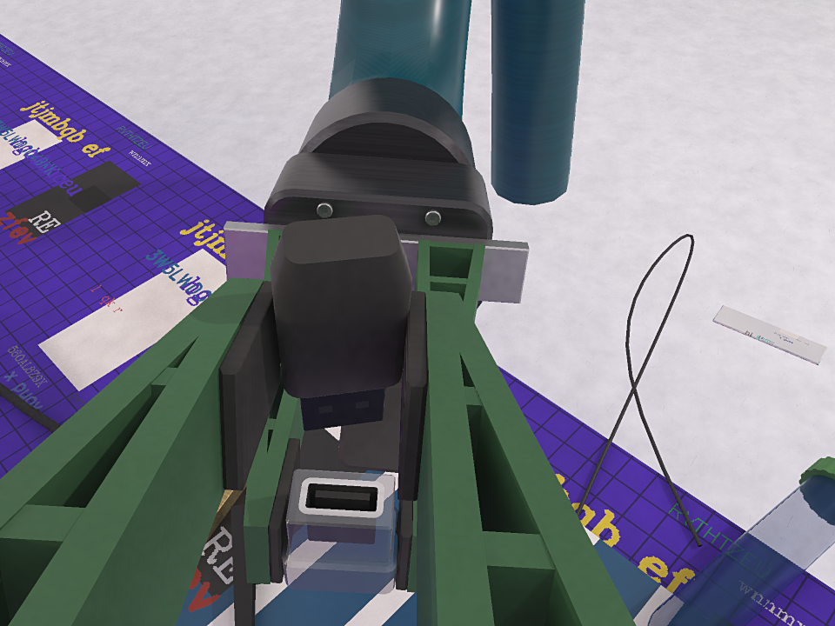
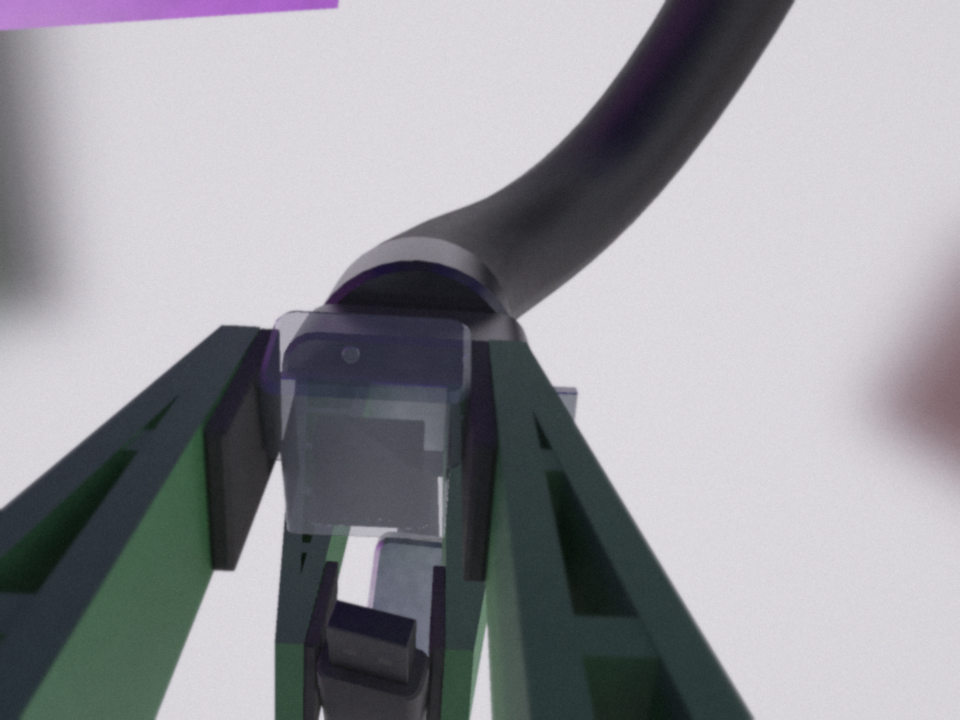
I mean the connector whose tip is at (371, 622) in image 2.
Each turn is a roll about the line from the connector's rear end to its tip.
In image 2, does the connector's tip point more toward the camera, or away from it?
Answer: Toward
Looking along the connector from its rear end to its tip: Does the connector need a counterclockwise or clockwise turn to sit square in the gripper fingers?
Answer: Clockwise
